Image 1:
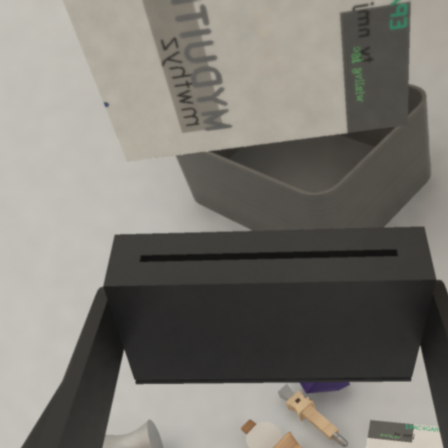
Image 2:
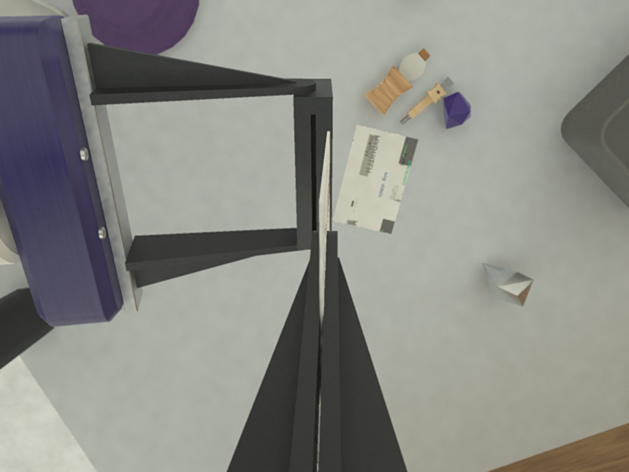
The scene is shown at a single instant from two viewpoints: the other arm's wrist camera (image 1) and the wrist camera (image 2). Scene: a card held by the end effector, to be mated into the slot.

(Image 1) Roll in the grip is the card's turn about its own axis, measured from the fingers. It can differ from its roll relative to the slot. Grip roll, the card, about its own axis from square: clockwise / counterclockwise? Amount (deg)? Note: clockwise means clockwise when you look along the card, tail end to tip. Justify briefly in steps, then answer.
Across its tip, its midline runs from [134, 160] to [399, 125]
Square in the fingers, that would run from [134, 160] to [399, 125]
So it's rolled about 0°
So: 0 deg
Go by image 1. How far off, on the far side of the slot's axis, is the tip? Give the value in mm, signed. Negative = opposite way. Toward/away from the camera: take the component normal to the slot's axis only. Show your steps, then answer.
Image 1: tip at [262, 143], slot at [267, 255]
Image 2: tip at [328, 202], slot at [313, 179]
Let g be the gap along the axis, d the offset away from image 1's camera, and s the offset to the right in image 1
s ≈ 0.1 mm
In image 1 it looks 21.5 mm out along the axis: 0.7 g + 0.71 d = 21.5
In image 2 it looks 5.8 mm across the axis (right is positive): 1.0 d + 0.07 s = 5.8
Solving: g = 24.8 mm, d = 5.8 mm
So: 5.8
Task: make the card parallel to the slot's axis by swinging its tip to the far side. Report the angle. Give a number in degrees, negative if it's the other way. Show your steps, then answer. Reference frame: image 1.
Tip at [262, 143]
20 mm back along its center line: [244, 47]
If it were straight, that would be at [258, 43]
The difference has a component of 1.7 px to the near side
At about 3.0 px/mm, that's 1.7 / 3.0 = 0.6 mm
Its tail end leans asin(0.6 / 20) = 2° that way, so its tip points to the far side
So: -2
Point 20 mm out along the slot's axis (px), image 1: [263, 182]
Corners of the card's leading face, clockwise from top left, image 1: [134, 158], [399, 123], [399, 126], [134, 161]
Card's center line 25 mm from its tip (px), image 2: [327, 224]
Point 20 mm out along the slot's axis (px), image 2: [313, 197]
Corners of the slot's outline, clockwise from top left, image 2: [310, 115], [315, 114], [316, 235], [312, 235]
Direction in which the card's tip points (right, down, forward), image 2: [0.04, -0.36, 0.93]
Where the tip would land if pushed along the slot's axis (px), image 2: [327, 178]
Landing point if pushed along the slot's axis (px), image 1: [266, 236]
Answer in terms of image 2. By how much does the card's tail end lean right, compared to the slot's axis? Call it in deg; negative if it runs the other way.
-2
